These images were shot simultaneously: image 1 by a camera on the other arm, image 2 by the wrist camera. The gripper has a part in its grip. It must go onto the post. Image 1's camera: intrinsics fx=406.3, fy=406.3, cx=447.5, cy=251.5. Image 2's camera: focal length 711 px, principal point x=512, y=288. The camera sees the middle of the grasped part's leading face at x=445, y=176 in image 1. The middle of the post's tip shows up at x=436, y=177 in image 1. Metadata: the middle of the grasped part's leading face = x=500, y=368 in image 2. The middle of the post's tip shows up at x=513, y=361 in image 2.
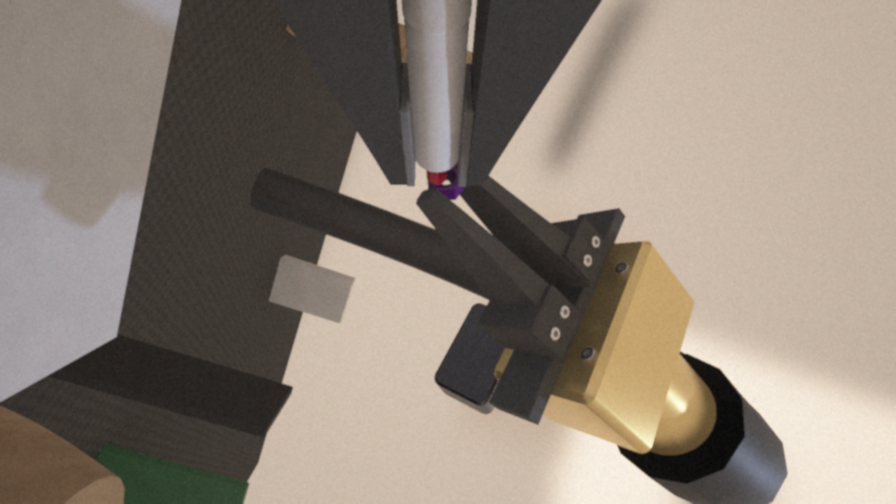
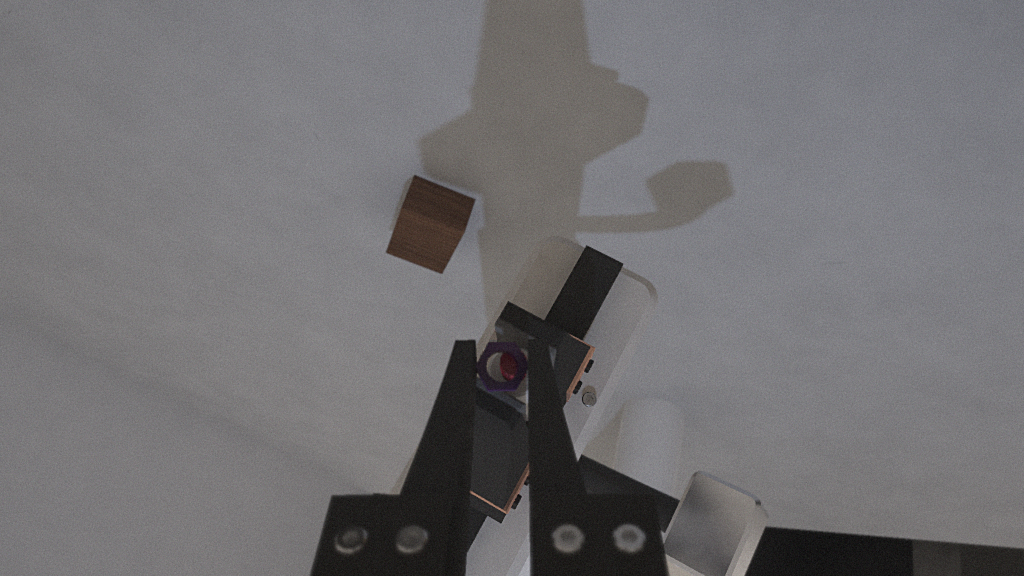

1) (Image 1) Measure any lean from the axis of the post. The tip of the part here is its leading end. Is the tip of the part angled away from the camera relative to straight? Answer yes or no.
yes

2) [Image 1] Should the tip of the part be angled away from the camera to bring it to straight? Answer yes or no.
no

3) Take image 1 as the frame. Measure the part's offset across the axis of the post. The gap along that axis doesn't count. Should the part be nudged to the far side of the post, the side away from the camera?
No

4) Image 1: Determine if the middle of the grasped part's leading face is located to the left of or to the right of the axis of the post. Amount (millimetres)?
3 mm right

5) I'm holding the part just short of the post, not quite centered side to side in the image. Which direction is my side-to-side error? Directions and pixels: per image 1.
Rightward.
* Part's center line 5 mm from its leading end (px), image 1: x=446, y=188
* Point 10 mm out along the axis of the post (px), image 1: x=436, y=196
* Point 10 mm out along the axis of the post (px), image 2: x=512, y=351
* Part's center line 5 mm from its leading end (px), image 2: x=502, y=365
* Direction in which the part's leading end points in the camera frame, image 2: [-0.08, 0.19, 0.98]
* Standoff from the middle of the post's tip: 2 mm
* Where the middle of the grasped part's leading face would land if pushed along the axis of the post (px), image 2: x=501, y=369
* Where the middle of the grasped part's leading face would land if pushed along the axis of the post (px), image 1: x=445, y=173

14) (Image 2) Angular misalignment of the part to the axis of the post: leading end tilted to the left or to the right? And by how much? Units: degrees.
6° left

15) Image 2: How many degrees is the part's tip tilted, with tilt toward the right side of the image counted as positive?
-6°
